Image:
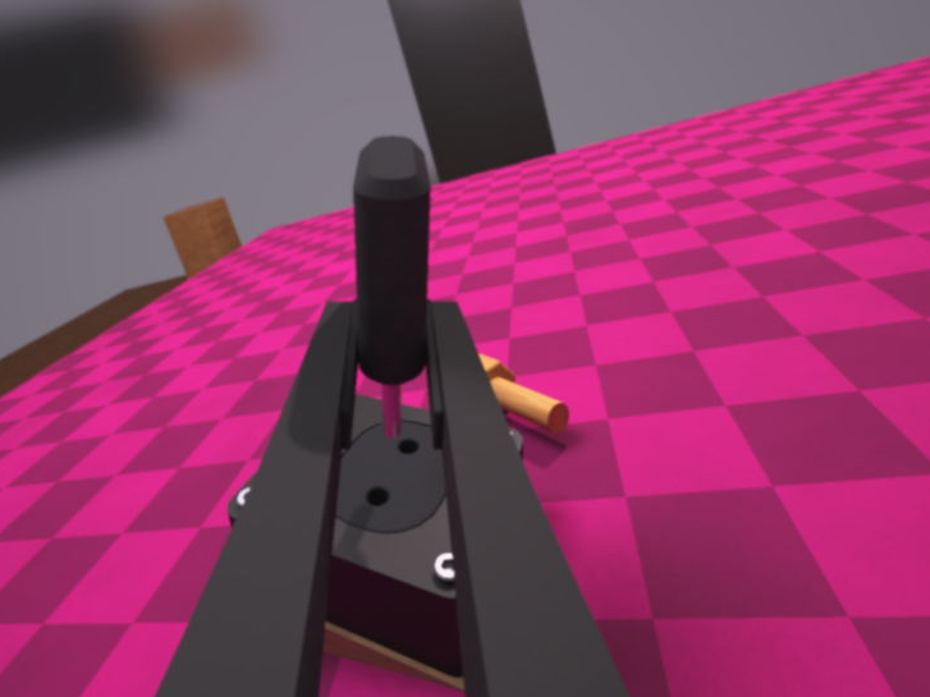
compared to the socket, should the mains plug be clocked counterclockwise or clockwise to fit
clockwise
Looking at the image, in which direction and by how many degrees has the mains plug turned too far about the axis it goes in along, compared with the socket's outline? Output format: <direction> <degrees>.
counterclockwise 25.2
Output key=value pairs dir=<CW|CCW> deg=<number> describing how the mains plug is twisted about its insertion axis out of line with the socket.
dir=CCW deg=25.2
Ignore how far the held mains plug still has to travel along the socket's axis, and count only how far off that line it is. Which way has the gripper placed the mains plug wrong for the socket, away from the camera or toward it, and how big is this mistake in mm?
Toward the camera, 3.9 mm.
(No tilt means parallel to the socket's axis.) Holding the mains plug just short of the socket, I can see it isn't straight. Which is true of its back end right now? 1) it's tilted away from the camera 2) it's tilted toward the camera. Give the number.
2
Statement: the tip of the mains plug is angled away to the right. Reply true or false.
false
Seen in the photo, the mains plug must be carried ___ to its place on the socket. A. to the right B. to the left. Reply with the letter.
B
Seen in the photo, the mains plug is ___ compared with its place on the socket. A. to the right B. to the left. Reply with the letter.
A
